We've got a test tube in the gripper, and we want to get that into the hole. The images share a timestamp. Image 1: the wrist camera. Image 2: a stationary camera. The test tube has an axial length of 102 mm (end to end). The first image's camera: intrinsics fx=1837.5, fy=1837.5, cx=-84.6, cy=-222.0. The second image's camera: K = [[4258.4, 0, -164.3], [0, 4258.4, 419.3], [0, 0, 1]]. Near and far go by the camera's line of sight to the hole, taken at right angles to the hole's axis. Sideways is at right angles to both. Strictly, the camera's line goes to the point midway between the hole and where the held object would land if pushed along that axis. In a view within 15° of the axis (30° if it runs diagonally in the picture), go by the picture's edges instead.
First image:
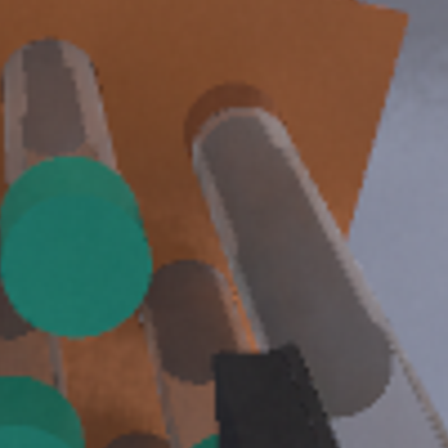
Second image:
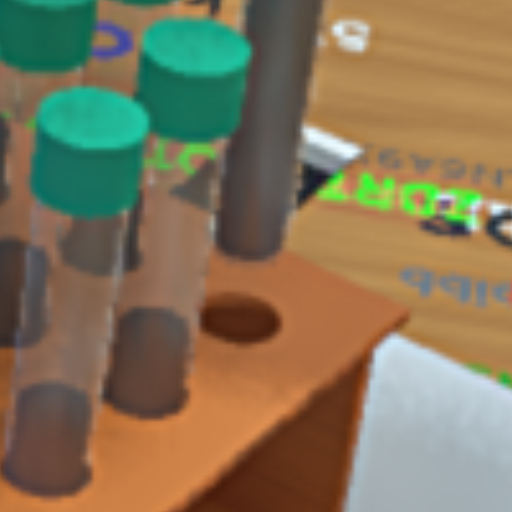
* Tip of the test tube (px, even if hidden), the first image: [240, 152]
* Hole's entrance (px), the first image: [234, 131]
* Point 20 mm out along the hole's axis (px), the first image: [259, 187]
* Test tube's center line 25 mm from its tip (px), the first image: [275, 230]
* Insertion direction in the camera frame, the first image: [0.03, -0.13, 0.99]
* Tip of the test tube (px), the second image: [245, 247]
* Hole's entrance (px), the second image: [237, 318]
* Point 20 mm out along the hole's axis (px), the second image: [256, 202]
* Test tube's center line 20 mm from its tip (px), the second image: [264, 129]
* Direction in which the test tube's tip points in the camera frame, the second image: [-0.08, 0.79, 0.60]
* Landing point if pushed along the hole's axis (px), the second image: [234, 312]
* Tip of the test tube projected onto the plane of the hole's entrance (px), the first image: [227, 122]
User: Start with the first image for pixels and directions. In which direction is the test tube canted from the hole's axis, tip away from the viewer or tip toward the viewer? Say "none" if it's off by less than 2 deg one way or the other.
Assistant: none
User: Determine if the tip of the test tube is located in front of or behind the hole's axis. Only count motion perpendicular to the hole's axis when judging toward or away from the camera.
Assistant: In front
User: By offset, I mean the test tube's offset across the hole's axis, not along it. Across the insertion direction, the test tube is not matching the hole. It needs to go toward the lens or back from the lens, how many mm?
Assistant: Back from the lens, 1 mm.
